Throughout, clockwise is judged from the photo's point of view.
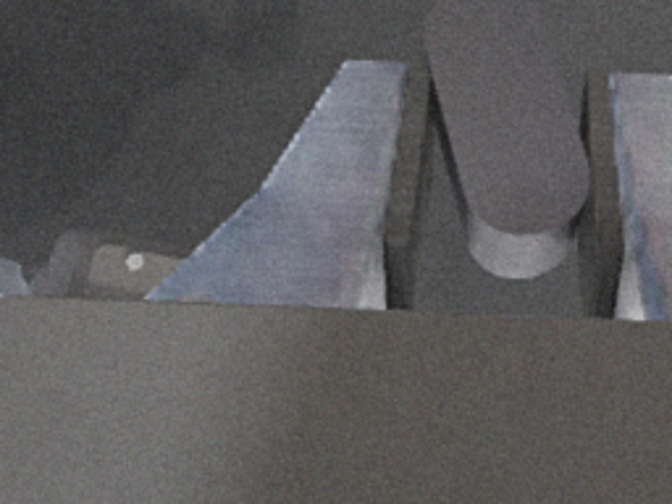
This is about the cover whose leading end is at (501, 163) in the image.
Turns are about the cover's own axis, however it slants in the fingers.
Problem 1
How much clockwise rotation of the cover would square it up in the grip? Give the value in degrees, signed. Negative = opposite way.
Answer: 17
